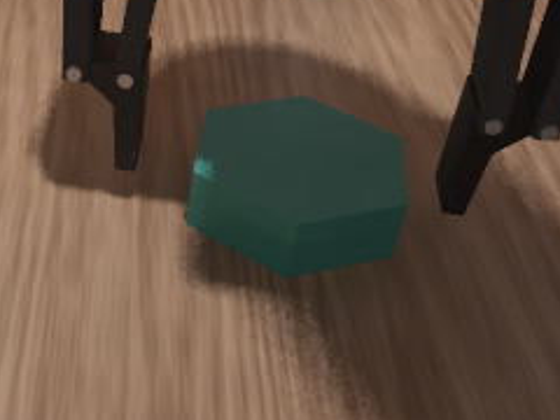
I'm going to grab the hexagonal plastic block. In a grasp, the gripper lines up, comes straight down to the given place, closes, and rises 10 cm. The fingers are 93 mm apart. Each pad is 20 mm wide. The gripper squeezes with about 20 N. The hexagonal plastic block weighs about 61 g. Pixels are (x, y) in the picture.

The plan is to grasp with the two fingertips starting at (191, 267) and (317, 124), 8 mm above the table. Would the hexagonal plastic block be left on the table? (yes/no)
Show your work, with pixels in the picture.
Way in: clear.
The fingers overlap it by 12 mm from their tips.
Width at the pads: 63 mm
Once gripped, the pads press on it head-on.
Weight: about 61 g
Center of mass: (295, 180), 8 mm horizontally from the middle of where it's gripped
The pads can hold that.
Answer: no
